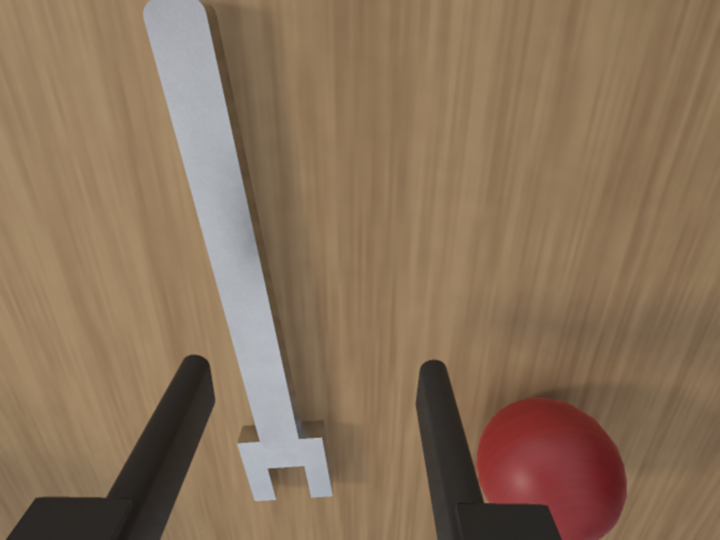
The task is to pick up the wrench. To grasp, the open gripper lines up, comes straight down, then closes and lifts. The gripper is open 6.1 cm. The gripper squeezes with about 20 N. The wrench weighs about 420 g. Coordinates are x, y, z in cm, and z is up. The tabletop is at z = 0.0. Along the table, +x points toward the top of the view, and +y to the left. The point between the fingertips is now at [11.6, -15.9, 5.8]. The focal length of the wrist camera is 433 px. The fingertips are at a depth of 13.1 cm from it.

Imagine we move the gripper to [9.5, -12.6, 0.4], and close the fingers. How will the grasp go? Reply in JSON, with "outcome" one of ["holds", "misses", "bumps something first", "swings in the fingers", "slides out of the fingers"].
{"outcome": "holds"}

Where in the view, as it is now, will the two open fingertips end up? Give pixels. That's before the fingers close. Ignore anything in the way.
[184, 332] and [325, 335]

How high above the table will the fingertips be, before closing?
0.4 cm

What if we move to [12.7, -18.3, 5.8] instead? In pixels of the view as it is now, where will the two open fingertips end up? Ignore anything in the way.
[292, 348] and [501, 353]
